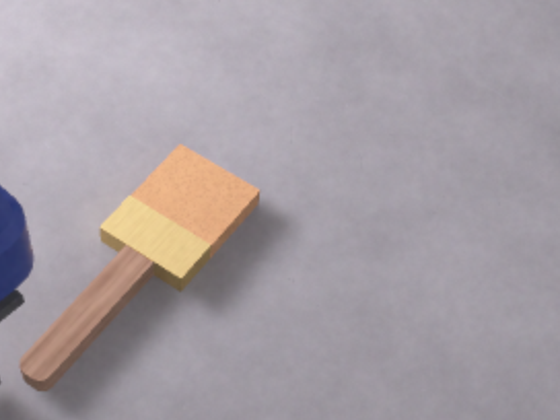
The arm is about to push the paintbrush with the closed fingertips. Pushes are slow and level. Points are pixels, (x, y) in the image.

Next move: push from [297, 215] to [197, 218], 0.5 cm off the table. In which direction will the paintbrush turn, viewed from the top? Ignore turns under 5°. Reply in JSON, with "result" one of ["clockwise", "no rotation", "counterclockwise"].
{"result": "counterclockwise"}
